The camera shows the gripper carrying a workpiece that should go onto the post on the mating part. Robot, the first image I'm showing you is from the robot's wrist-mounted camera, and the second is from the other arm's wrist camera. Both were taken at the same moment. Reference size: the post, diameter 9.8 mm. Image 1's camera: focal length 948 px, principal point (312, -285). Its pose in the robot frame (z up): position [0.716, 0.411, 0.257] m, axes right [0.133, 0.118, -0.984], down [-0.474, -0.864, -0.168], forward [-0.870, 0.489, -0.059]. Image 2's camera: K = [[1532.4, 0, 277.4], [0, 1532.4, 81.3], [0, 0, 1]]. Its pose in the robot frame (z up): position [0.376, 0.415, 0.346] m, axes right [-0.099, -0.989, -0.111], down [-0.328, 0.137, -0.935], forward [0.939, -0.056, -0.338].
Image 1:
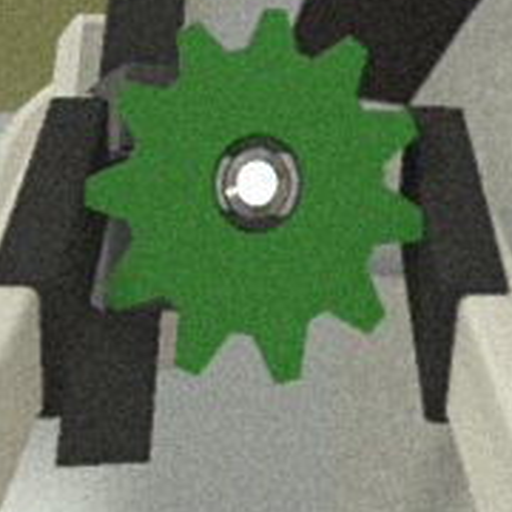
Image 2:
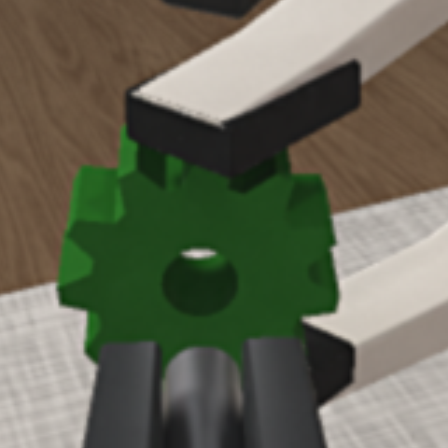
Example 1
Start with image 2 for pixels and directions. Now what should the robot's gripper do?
It's lined up and straight, so slide it straight on.
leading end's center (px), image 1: (257, 182)
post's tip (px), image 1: (256, 183)
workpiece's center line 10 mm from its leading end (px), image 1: (257, 182)
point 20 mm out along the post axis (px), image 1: (257, 182)
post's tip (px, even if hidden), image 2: (202, 369)
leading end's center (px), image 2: (200, 283)
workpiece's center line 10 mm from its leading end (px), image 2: (199, 248)
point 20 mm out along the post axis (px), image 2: (200, 288)
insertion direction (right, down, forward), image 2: [0.06, 0.40, -0.91]
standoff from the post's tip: 21.4 mm
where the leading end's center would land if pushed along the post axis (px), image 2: (202, 369)
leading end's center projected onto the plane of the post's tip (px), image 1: (256, 183)
